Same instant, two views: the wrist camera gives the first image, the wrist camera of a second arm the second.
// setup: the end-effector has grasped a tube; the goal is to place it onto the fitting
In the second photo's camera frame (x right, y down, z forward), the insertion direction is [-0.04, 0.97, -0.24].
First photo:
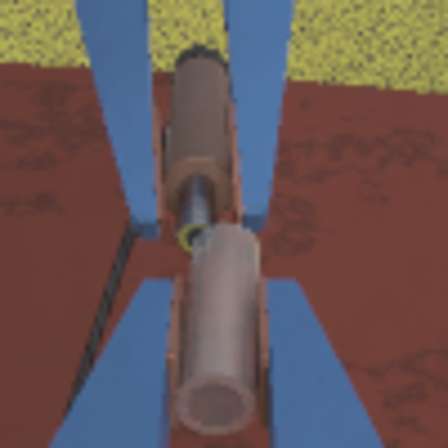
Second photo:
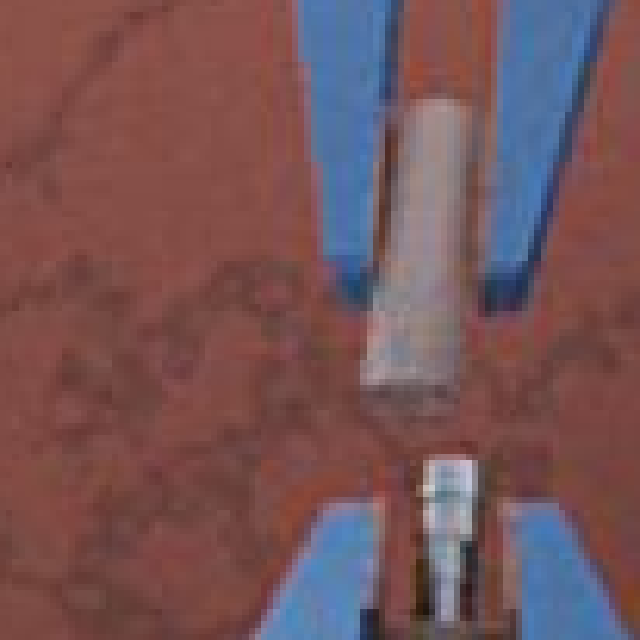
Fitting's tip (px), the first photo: (196, 238)
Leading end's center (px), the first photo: (226, 250)
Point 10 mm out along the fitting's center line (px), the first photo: (196, 261)
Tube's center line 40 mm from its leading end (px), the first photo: (216, 383)
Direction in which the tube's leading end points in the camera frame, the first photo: [0.04, -0.60, 0.80]
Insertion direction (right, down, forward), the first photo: [-0.01, -0.53, 0.85]
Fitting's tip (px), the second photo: (451, 465)
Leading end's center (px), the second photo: (408, 402)
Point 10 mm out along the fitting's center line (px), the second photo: (454, 394)
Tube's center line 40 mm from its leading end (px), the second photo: (440, 156)
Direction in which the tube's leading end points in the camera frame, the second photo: [-0.10, 0.94, -0.32]
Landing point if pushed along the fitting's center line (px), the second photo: (405, 460)
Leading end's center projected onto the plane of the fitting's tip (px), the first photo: (225, 231)

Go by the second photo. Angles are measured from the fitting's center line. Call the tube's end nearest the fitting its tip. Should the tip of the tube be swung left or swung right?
It should be swung right.

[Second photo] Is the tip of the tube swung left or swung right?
It's swung left.

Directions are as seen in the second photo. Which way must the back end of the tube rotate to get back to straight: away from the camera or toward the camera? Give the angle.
Toward the camera, 5°

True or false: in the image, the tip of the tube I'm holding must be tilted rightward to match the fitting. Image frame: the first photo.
False

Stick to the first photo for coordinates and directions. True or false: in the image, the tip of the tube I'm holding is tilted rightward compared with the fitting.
True
